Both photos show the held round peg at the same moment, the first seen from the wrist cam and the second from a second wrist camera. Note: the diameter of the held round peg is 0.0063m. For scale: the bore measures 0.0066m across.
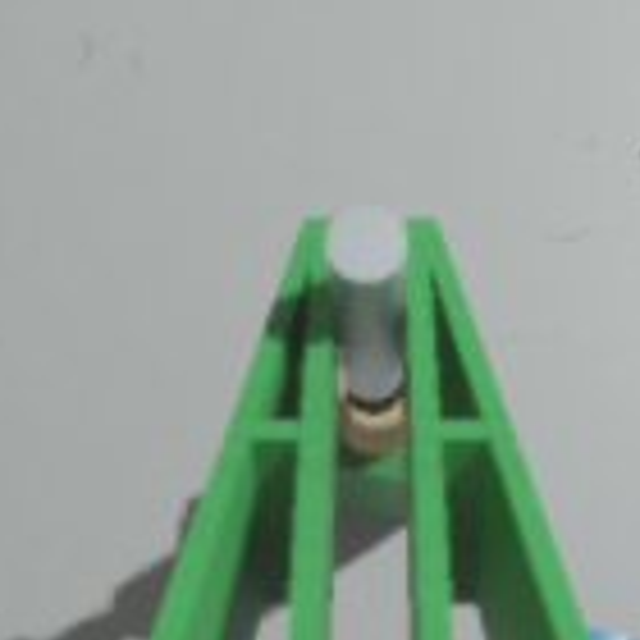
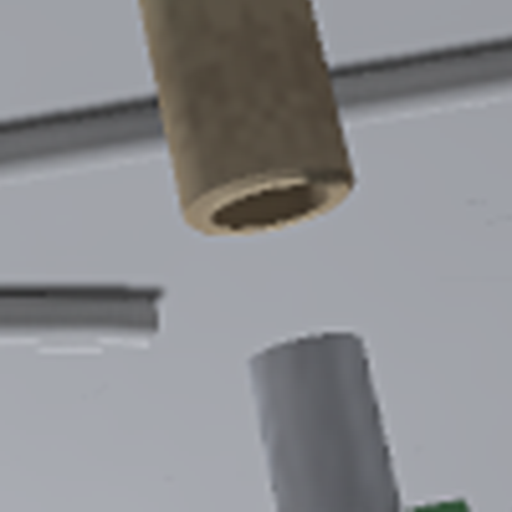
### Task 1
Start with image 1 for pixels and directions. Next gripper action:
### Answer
It's lined up and straight, so push it straight in.

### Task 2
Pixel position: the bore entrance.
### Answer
(374, 386)

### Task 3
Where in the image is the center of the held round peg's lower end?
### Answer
(372, 371)

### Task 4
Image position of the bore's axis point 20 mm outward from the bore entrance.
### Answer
(371, 340)

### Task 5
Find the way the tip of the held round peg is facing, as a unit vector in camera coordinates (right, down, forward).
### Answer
[0.01, 0.40, 0.91]

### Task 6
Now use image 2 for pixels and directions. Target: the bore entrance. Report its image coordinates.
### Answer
(270, 207)

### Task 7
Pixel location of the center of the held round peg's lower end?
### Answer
(304, 353)

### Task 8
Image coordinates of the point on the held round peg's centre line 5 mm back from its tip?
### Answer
(326, 452)

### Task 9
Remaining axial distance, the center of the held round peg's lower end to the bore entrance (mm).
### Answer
7.7 mm

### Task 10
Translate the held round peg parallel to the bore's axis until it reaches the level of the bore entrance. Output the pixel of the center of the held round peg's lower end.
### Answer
(271, 206)

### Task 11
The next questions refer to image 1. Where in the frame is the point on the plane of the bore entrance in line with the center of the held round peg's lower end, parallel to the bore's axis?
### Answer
(373, 388)

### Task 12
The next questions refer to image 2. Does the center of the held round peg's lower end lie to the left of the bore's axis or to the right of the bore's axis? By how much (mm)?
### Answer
0.0 mm
